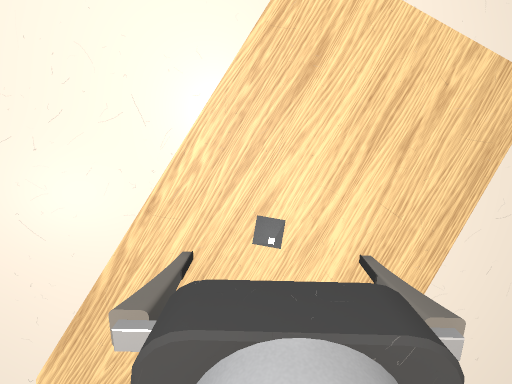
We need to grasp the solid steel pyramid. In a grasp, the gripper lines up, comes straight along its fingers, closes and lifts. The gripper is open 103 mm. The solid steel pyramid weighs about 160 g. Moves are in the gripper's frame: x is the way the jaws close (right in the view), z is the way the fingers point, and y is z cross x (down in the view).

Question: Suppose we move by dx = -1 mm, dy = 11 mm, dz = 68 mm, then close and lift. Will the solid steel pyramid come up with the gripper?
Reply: Yes
